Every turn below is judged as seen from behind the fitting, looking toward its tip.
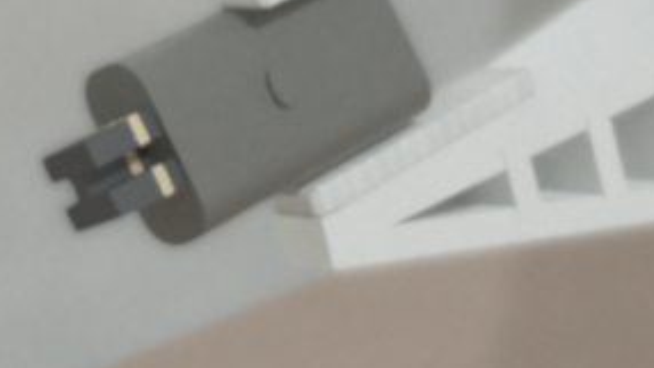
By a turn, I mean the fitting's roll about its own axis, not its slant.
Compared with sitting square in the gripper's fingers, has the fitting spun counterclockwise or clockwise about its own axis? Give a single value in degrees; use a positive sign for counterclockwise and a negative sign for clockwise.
-17
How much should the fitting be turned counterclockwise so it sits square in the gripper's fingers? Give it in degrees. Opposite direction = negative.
+17
